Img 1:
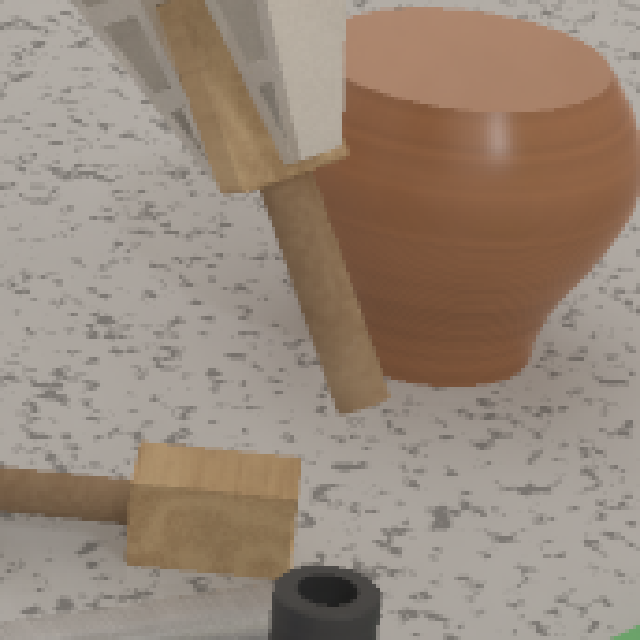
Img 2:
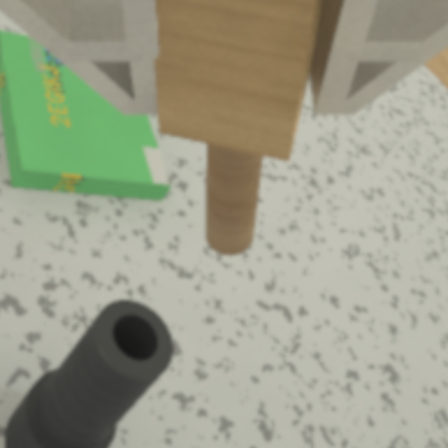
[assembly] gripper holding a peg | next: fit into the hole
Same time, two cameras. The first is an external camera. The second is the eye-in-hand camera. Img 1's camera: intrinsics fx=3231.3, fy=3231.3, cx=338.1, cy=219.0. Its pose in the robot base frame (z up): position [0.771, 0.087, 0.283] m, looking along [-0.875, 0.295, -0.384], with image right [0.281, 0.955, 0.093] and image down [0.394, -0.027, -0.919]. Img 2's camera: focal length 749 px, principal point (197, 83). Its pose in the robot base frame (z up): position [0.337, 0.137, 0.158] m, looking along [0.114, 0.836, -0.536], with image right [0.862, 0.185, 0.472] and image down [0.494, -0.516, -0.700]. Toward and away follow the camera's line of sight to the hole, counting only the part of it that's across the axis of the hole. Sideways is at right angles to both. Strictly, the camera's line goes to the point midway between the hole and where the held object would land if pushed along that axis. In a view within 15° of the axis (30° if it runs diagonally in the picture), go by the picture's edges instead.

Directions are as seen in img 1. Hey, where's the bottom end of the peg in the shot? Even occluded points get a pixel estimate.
(363, 405)
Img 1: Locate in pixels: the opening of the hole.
(327, 590)
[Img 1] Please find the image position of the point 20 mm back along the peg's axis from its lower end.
(319, 277)
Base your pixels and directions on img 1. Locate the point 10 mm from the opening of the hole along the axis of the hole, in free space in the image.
(333, 531)
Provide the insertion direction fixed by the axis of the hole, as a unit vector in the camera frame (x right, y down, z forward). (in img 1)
[-0.09, 0.92, 0.38]
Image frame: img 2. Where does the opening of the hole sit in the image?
(135, 337)
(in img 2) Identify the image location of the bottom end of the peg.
(229, 233)
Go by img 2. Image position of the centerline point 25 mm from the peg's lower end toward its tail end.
(235, 146)
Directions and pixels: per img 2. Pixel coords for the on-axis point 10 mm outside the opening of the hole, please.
(159, 308)
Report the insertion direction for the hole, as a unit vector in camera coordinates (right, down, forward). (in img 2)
[-0.47, 0.70, 0.54]
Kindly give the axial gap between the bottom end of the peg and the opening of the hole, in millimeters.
31.8
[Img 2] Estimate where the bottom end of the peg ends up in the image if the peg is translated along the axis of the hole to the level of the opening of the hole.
(146, 332)
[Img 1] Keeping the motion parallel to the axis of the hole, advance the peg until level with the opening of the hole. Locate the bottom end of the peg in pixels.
(343, 595)
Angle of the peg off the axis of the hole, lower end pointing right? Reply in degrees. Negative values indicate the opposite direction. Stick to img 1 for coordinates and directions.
25
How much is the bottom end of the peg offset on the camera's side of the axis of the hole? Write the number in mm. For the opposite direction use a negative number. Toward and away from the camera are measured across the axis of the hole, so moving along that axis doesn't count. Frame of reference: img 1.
1.0
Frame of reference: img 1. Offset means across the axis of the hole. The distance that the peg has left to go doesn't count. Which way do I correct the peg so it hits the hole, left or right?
left
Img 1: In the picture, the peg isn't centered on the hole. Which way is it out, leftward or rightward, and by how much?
Rightward, 2.5 mm
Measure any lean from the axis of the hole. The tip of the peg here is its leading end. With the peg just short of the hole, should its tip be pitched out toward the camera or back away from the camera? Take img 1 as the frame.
Back away from the camera
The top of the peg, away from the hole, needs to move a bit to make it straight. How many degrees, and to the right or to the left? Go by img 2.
17° to the right
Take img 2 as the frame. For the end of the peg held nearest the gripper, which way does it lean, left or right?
left
